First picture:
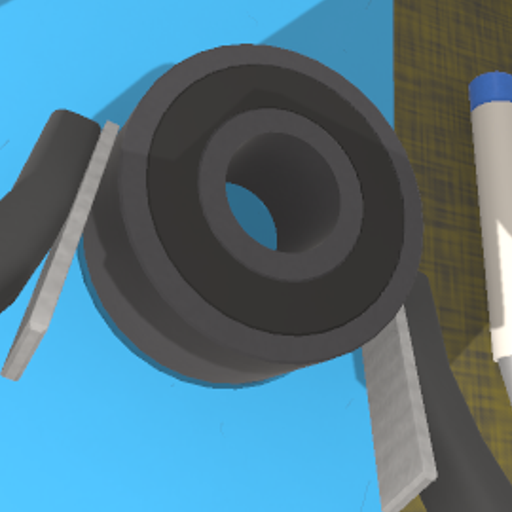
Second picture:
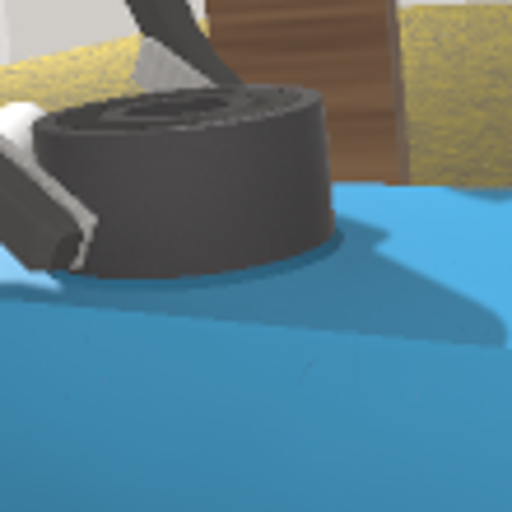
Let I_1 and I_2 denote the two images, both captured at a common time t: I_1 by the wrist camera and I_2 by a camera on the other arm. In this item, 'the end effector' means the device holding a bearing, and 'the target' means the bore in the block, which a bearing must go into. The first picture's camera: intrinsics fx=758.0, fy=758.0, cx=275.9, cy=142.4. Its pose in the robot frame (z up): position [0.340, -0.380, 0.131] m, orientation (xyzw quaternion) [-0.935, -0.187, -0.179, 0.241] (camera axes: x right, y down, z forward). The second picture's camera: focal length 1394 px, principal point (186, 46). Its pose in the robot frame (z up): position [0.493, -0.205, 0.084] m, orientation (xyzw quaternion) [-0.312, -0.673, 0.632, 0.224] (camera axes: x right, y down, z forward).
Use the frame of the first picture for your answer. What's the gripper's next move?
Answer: It's lined up and straight, so slide it straight in.
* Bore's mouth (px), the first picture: (225, 234)
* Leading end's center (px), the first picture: (227, 233)
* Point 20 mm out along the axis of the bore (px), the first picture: (289, 184)
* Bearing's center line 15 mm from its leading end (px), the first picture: (273, 199)
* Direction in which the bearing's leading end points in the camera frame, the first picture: [-0.42, 0.38, 0.82]
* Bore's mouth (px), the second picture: (192, 247)
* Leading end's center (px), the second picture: (190, 239)
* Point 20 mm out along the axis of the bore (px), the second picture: (179, 101)
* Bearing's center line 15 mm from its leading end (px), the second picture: (179, 129)
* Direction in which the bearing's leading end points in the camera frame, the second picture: [0.10, 0.99, 0.10]
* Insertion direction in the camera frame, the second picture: [0.09, 0.99, 0.10]
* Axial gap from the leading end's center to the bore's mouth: 1.1 mm
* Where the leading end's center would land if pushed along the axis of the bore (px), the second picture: (191, 247)
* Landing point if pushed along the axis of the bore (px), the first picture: (224, 236)
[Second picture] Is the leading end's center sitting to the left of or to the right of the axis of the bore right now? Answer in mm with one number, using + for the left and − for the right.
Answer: 0.2
